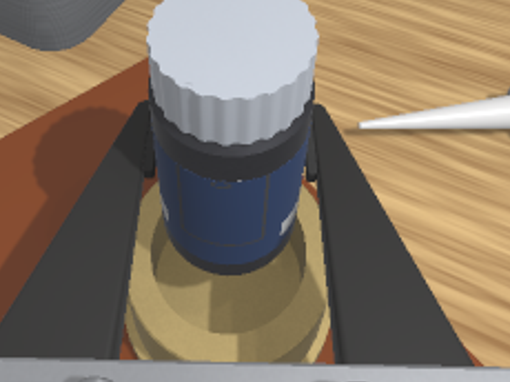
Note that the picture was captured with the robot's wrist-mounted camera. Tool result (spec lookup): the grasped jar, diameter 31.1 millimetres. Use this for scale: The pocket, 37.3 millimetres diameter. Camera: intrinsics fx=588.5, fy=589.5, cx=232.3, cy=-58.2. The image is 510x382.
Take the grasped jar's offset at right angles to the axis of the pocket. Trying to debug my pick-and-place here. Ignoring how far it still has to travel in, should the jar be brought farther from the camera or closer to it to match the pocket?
Closer

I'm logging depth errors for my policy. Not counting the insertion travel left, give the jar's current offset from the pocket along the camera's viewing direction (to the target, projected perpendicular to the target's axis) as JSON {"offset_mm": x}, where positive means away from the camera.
{"offset_mm": 4}

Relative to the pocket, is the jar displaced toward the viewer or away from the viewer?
Away from the viewer
